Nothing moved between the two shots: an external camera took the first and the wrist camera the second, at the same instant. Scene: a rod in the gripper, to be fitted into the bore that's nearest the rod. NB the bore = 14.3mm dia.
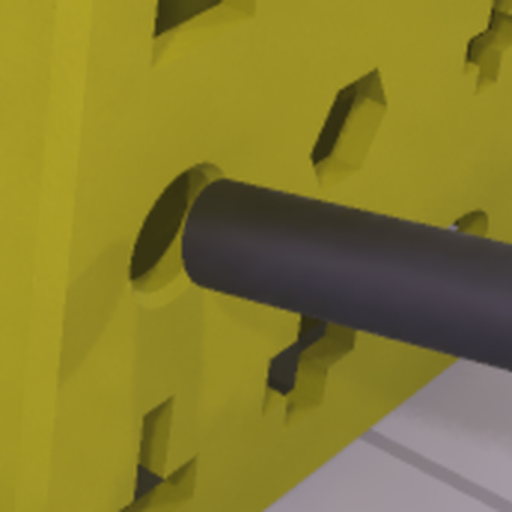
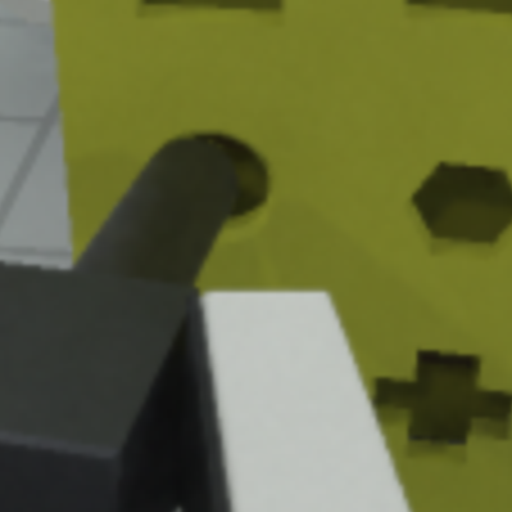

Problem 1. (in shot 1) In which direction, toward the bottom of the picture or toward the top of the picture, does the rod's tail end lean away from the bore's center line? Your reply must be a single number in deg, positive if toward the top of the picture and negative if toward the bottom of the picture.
11
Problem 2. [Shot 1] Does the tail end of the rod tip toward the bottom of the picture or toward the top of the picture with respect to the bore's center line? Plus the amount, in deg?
Up, 11 degrees
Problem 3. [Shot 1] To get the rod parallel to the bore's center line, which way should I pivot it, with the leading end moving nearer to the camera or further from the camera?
Nearer
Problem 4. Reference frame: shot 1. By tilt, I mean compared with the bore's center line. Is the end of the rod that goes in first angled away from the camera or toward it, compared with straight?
away
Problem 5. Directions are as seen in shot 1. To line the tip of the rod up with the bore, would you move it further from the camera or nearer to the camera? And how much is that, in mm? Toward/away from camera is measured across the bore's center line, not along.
Further, 3.6 mm
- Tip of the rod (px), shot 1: (215, 233)
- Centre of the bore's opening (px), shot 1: (179, 236)
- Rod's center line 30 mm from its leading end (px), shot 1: (477, 298)
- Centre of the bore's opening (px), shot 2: (212, 188)
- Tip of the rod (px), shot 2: (190, 183)
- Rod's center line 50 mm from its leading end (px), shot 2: (88, 354)
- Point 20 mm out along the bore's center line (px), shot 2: (181, 278)
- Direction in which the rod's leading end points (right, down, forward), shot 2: [0.25, -0.49, 0.84]
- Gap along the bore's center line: 5.4 mm
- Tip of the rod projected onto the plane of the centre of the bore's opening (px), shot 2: (198, 161)
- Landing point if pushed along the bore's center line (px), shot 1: (173, 212)
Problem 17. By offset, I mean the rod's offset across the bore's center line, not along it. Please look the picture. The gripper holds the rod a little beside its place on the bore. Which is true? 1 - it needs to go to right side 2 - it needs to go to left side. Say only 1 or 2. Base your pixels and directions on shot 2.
1
